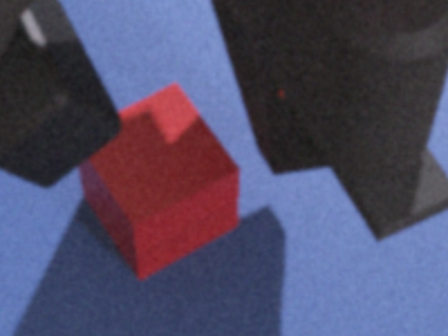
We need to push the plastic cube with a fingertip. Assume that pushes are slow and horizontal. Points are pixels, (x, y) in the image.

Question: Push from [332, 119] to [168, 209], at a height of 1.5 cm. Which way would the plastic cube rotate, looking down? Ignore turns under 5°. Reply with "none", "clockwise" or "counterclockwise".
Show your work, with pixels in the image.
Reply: In the image, it goes mostly left.
The center of mass is at [157, 182].
The push's line passes below the center of mass.
Pushing left, below the center of mass, turns it clockwise.
Answer: clockwise
